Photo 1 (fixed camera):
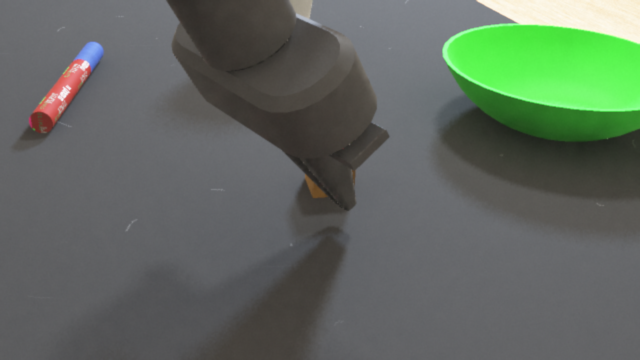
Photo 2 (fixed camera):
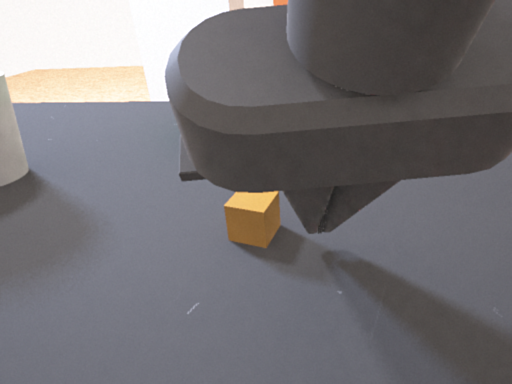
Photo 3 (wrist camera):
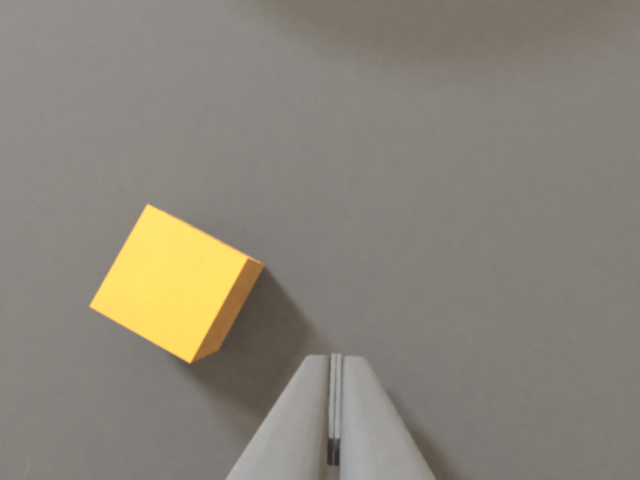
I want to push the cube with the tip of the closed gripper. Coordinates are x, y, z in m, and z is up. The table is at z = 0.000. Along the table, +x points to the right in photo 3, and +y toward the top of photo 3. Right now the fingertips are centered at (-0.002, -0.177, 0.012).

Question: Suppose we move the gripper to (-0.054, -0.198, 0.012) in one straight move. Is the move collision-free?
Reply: Yes

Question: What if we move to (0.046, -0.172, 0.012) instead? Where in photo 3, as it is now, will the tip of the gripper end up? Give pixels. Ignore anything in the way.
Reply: (540, 346)
